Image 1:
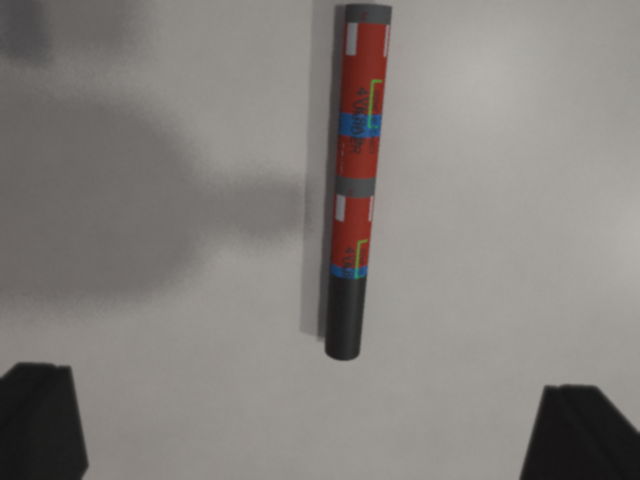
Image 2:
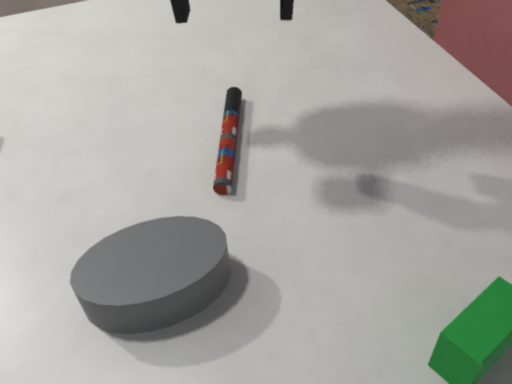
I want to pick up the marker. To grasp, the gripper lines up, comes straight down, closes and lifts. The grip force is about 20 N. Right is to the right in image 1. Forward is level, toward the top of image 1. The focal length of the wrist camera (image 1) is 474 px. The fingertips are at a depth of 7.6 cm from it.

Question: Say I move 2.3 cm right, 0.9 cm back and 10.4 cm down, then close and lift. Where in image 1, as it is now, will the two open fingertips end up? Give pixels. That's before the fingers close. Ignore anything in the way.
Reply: [281, 235] and [474, 244]

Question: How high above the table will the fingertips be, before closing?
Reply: 2.4 cm

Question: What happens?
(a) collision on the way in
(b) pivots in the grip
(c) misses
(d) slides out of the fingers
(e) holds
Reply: c

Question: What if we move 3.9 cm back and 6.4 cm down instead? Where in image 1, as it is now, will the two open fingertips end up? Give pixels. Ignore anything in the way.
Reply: [200, 370] and [427, 379]

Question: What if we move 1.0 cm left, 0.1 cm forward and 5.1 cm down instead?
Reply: [137, 274] and [414, 286]
